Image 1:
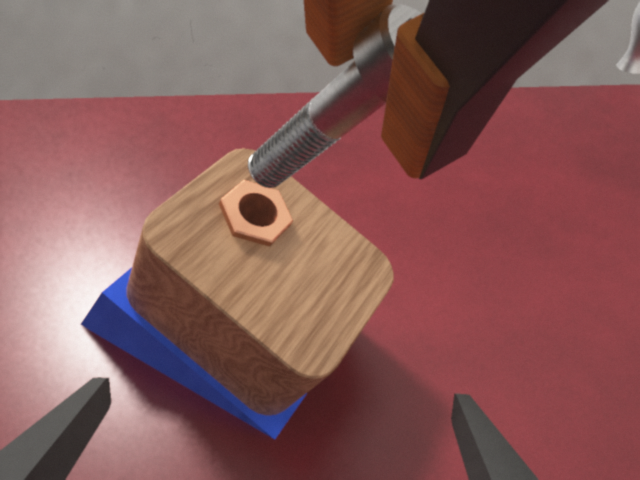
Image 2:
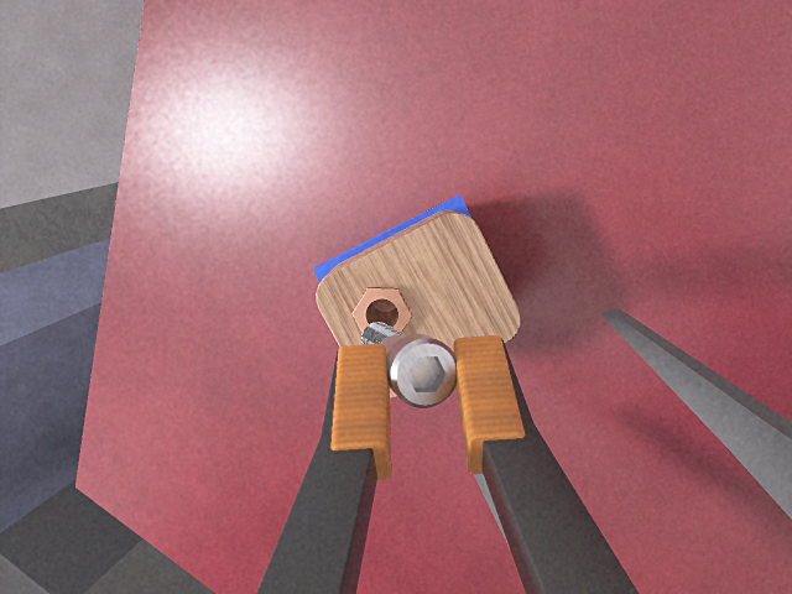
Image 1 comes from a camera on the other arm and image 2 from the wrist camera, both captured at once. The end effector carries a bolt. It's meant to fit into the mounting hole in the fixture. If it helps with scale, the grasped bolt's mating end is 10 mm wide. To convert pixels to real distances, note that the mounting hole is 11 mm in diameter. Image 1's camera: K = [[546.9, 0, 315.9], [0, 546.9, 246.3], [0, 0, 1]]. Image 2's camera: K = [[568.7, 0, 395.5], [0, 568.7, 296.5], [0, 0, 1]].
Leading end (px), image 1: (265, 170)
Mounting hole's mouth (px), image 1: (258, 209)
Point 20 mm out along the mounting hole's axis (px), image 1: (283, 162)
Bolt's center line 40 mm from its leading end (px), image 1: (370, 82)
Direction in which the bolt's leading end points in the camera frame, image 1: [-0.56, 0.30, 0.78]
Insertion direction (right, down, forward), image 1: [-0.39, 0.50, 0.77]
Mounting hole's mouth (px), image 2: (382, 315)
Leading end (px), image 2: (376, 337)
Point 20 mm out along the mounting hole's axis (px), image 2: (379, 329)
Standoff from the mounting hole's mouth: 16.6 mm
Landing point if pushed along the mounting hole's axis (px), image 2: (379, 325)
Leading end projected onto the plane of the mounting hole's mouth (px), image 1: (245, 208)
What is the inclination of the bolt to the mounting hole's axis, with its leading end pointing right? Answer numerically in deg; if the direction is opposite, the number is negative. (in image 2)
-15
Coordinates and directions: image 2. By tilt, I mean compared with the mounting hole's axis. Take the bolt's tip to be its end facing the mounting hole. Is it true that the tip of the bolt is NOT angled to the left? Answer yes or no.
no
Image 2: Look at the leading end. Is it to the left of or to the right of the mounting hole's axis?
Left
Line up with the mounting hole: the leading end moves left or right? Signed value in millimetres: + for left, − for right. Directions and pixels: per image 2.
-1.0
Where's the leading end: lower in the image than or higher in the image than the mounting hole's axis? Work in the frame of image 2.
Lower
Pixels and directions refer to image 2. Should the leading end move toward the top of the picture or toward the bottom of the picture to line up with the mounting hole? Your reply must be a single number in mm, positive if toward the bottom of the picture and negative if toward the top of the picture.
-3.4
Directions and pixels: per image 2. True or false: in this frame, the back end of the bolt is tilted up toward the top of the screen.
True
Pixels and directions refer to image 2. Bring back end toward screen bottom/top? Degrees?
Toward screen bottom, 5°
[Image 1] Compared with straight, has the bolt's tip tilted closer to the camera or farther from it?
Farther from the camera.
